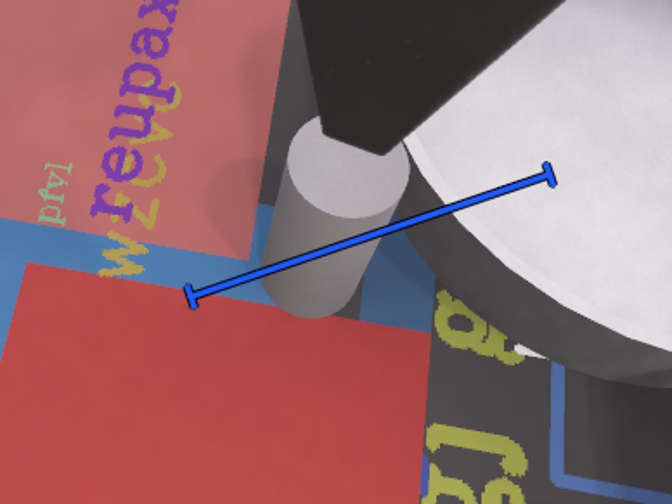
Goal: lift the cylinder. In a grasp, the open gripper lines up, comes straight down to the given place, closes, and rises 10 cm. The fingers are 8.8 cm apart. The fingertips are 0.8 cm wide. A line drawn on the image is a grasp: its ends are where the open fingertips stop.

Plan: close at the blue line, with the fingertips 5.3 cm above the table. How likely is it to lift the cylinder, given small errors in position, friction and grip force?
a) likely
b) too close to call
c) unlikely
c
